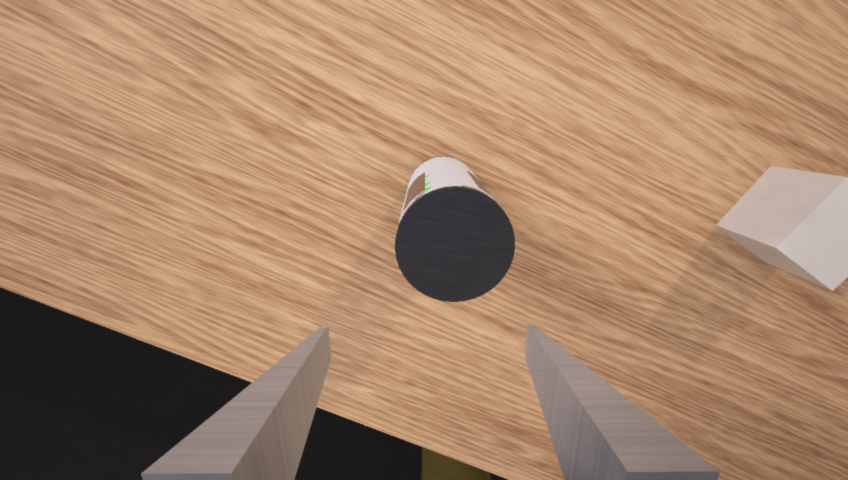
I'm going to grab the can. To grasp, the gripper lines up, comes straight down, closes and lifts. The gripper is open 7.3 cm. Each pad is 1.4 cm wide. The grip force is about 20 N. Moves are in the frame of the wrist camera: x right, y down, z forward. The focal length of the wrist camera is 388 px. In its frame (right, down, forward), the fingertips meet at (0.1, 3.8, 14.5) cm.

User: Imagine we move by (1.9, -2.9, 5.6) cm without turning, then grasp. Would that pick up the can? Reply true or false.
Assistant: true

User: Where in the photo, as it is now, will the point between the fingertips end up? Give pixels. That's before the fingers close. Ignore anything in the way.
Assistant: (463, 256)
